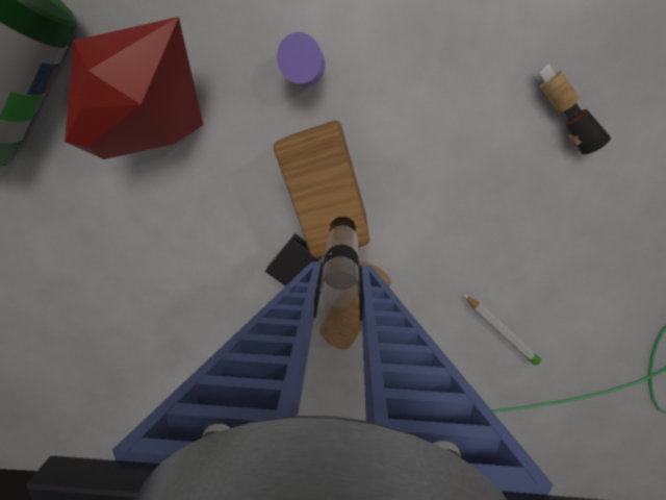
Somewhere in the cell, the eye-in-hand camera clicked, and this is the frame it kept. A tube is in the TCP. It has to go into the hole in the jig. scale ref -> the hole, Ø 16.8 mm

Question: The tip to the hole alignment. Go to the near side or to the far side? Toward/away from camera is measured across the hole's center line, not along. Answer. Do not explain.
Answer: Far side
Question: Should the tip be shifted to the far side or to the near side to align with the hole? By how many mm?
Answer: Far side, 3.5 mm
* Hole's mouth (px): (342, 229)
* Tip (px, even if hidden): (342, 238)
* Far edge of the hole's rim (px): (341, 241)
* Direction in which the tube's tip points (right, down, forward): [0.05, -0.38, 0.92]
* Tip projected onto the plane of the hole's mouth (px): (343, 224)
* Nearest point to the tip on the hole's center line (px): (341, 244)
